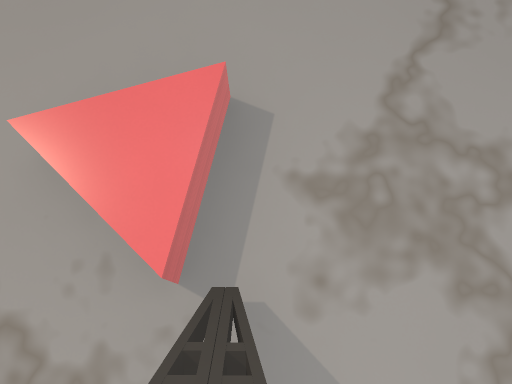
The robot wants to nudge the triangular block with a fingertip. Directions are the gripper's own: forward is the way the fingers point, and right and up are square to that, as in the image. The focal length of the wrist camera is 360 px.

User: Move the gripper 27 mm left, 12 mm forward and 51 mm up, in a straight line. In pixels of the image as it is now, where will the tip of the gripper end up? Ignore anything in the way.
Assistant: (121, 105)

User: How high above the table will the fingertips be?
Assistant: 30 mm

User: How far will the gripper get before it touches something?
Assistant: About 19 mm
